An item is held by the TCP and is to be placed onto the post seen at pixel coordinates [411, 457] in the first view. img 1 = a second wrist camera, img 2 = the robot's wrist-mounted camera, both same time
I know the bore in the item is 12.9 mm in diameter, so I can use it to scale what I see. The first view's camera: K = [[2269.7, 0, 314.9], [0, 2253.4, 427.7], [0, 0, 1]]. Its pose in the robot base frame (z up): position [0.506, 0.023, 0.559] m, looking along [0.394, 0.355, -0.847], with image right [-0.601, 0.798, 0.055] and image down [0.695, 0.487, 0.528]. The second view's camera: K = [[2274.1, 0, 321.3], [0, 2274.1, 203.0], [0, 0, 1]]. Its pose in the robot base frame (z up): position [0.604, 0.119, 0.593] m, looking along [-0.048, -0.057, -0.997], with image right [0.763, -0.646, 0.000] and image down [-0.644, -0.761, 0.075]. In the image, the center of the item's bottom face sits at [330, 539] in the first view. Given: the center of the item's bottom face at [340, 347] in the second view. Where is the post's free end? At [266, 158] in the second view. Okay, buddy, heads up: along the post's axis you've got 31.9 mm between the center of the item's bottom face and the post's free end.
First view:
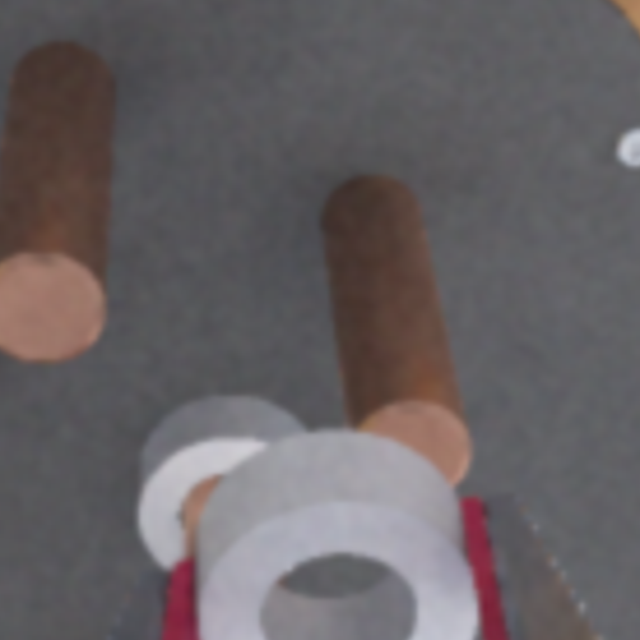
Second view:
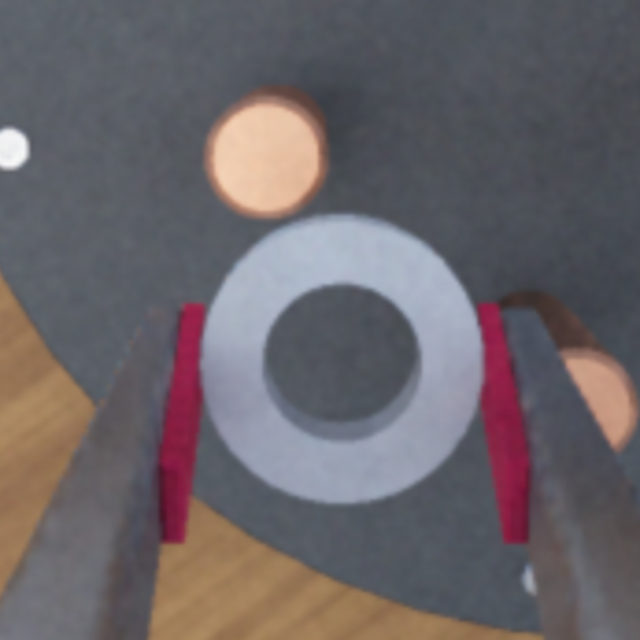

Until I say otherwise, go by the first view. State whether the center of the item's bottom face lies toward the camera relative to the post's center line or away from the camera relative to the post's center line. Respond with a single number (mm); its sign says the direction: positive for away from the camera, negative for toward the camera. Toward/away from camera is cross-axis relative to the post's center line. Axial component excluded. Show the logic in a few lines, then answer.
Leading end at [330, 539], post at [411, 457]
Gap along the axis ≈ 31.9 mm
Pushed straight on, it lands at [310, 352]
Its miss has a component of 117.6 px toward the camera
Scale that way ≈ 8.6 px/mm
Offset = 117.6 / 8.6 = 13.7 mm
Answer: -13.7

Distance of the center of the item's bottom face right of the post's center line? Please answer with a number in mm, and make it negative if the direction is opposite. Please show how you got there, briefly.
Leading end at [330, 539], post at [411, 457]
Gap along the axis ≈ 31.9 mm
Pushed straight on, it lands at [310, 352]
Its miss has a component of 85.5 px left
Scale that way ≈ 10.17 px/mm
Offset = 85.5 / 10.17 = 8.4 mm
Answer: -8.4

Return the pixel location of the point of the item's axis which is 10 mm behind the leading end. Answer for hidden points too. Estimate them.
[338, 611]

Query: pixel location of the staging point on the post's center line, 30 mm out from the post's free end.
[442, 638]

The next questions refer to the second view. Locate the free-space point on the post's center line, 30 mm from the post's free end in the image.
[257, 177]

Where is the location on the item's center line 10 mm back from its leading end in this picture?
[341, 361]

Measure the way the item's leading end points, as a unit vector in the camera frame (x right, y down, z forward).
[0.00, -0.05, 1.00]

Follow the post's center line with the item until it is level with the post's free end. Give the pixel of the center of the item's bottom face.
[338, 303]
